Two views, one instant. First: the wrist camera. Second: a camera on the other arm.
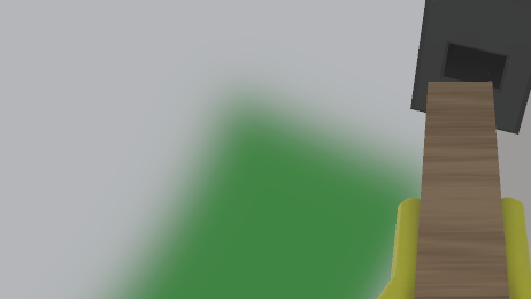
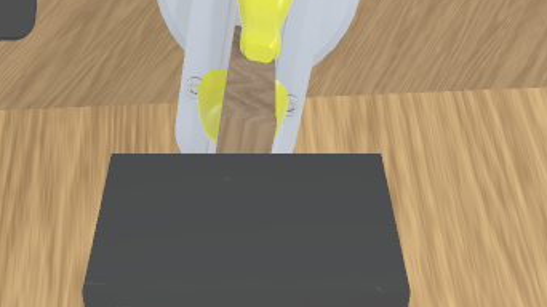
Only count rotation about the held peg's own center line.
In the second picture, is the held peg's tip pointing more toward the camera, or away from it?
Toward
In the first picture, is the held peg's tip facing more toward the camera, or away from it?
Away
